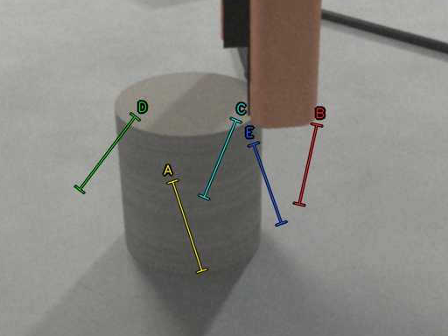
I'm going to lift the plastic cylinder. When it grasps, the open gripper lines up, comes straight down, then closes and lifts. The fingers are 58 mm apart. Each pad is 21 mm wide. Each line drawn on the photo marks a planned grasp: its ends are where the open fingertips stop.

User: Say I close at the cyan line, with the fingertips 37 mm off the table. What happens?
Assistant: It's held firmly, and lifts cleanly.
